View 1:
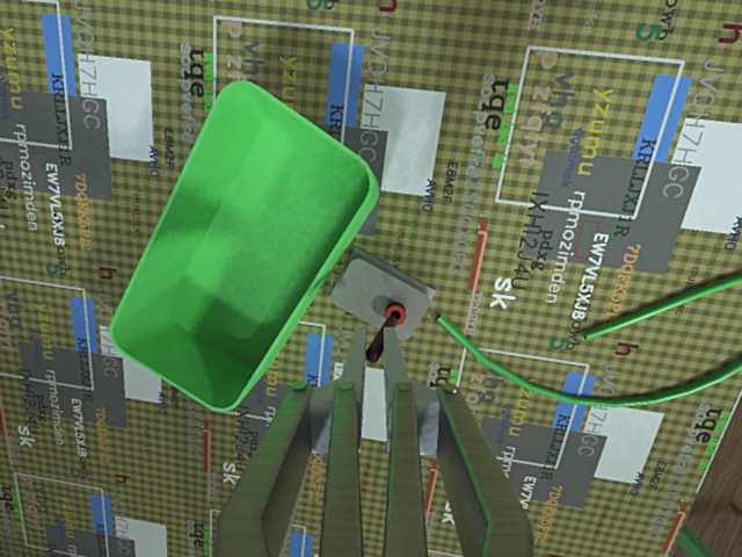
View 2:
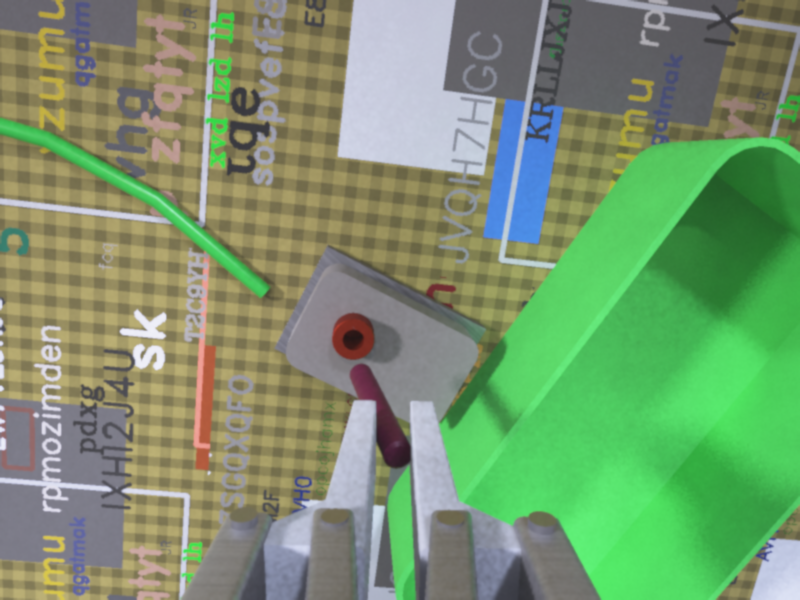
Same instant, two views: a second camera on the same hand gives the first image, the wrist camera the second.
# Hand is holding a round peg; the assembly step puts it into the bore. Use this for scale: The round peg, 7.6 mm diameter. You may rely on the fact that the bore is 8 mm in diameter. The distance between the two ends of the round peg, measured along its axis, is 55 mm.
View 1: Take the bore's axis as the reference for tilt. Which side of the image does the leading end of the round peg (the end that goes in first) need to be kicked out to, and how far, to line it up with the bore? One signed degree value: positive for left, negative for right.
9°
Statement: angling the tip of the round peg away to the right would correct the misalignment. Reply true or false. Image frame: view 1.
false
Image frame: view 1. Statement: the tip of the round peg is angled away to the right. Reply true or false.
true
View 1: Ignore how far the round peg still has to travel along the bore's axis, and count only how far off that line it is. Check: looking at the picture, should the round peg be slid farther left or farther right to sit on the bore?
Farther right
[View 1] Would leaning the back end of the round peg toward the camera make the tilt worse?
Yes
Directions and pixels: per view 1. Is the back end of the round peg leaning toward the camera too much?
Yes
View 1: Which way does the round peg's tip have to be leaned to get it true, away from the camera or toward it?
Toward
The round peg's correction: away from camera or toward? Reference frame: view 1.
Away from the camera.
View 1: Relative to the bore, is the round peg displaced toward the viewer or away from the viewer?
Toward the viewer
